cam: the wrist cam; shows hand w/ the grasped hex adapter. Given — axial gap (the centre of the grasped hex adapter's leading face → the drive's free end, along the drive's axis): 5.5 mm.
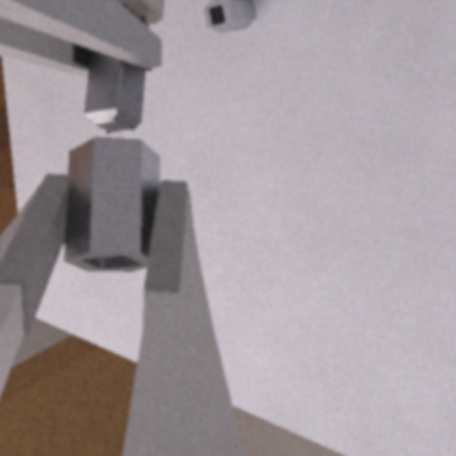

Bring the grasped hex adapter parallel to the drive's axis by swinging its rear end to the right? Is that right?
No
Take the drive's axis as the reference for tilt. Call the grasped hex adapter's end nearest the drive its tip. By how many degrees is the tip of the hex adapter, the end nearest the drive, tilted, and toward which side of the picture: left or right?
3.3° to the left
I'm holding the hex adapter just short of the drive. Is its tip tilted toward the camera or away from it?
Away from the camera.
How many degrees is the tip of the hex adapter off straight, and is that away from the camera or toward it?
4.0°, away from the camera
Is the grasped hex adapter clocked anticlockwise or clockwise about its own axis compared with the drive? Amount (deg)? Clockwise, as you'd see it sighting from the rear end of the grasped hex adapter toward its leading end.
10.2° clockwise
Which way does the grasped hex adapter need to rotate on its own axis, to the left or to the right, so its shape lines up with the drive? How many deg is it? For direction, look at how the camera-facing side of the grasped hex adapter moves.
10.2° left
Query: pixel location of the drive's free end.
x=112, y=127
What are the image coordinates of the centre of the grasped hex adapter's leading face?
x=115, y=152
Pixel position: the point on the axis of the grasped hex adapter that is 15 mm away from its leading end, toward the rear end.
x=113, y=218
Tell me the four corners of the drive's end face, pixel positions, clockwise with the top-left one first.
x=87, y=123, x=116, y=118, x=137, y=130, x=108, y=134
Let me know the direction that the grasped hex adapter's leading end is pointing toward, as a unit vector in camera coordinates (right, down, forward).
[-0.03, -0.94, 0.33]
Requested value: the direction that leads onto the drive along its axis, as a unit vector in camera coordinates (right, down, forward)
[0.04, -0.96, 0.28]
